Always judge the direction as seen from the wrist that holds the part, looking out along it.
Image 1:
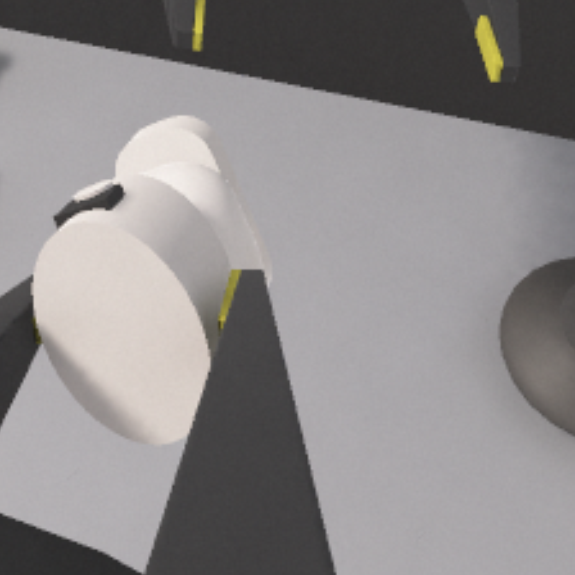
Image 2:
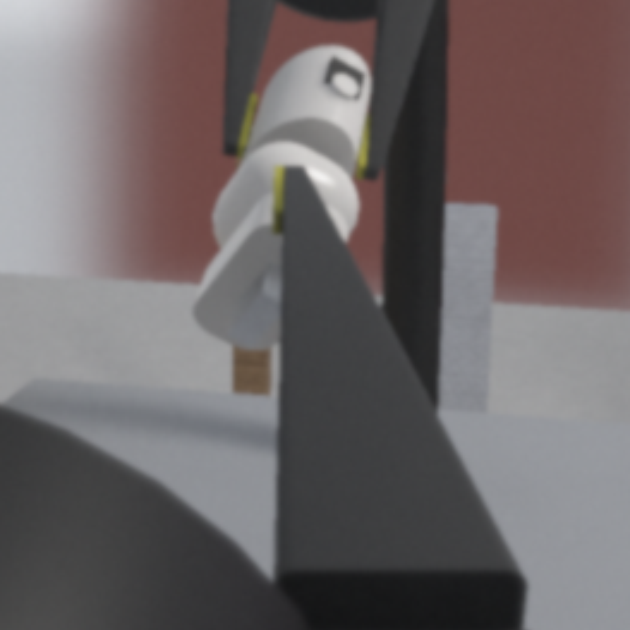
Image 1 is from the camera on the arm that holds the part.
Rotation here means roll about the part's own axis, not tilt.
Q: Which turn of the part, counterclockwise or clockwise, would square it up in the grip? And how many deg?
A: clockwise, 21 degrees
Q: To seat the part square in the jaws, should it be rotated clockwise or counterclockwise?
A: clockwise
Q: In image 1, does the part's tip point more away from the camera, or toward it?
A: away
